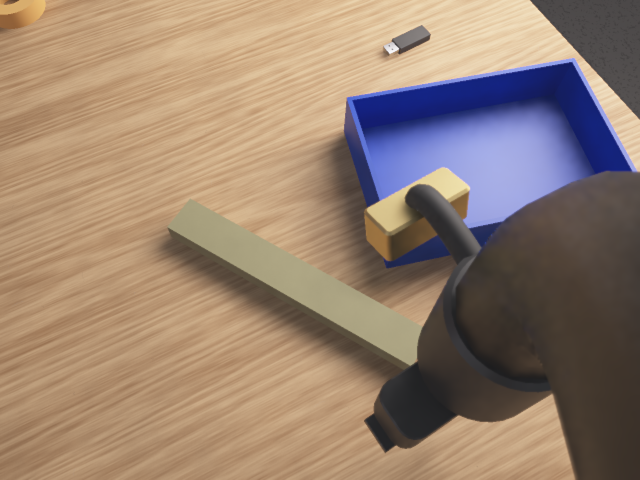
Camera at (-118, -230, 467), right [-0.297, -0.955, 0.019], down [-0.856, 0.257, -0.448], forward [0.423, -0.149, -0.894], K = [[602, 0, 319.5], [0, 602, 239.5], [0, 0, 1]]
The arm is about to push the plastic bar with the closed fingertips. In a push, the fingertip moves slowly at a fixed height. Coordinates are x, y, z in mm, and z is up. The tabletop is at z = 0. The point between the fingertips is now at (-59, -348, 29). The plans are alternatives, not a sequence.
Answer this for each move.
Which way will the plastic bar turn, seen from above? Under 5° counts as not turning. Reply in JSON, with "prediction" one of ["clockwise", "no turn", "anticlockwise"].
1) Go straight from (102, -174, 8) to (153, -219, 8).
{"prediction": "clockwise"}
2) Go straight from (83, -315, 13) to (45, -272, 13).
{"prediction": "clockwise"}
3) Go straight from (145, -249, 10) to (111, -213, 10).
{"prediction": "anticlockwise"}
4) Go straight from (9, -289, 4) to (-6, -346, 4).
{"prediction": "anticlockwise"}
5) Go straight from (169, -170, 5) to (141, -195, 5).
{"prediction": "no turn"}
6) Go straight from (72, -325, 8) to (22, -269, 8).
{"prediction": "clockwise"}
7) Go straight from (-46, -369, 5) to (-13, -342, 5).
{"prediction": "no turn"}
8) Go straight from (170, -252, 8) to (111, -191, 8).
{"prediction": "anticlockwise"}
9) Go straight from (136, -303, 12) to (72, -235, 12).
{"prediction": "anticlockwise"}
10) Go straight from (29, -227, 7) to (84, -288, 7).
{"prediction": "clockwise"}
